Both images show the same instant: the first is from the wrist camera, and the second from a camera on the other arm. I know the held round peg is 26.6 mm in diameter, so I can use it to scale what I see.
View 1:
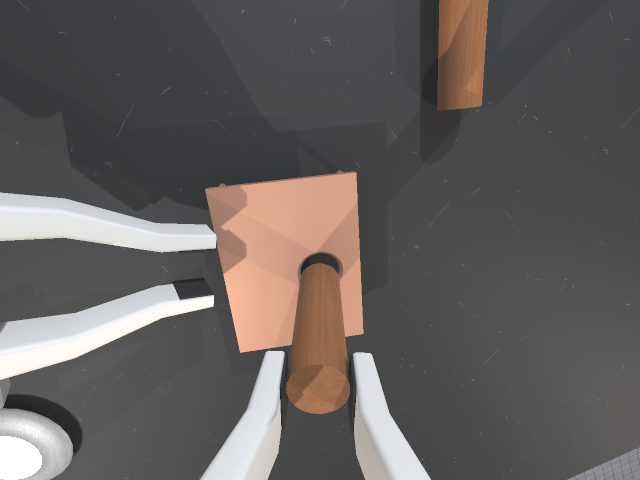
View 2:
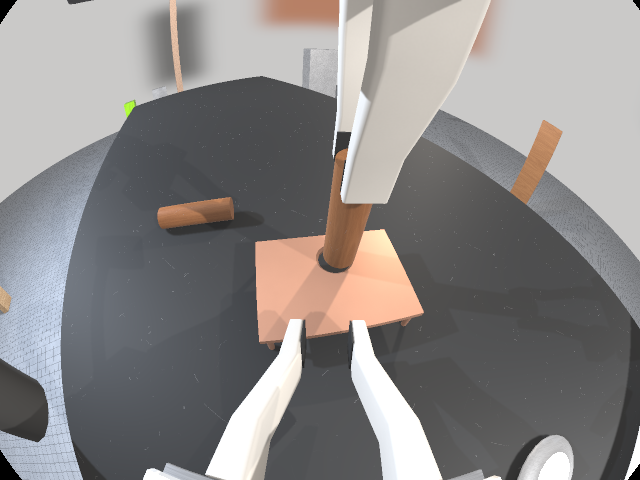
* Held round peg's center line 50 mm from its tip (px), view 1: [319, 326]
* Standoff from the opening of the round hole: 6.6 mm
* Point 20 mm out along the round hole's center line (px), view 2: [336, 241]
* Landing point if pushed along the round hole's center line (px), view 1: [318, 276]
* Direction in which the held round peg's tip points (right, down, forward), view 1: [0.02, -0.35, 0.94]
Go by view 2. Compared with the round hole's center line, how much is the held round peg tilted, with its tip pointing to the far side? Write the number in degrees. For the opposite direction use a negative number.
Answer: 8
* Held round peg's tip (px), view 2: [339, 254]
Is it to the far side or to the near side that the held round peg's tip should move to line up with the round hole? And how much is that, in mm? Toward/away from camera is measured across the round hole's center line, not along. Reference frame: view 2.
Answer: Far side, 0.7 mm
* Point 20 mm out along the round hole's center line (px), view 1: [324, 287]
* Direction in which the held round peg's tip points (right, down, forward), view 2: [-0.08, 0.60, 0.80]
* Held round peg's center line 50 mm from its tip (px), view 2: [348, 213]
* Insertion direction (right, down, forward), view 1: [-0.12, -0.35, 0.93]
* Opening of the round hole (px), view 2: [334, 258]
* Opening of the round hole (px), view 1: [320, 272]
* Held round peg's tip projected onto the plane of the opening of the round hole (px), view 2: [338, 259]
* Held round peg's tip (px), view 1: [319, 281]
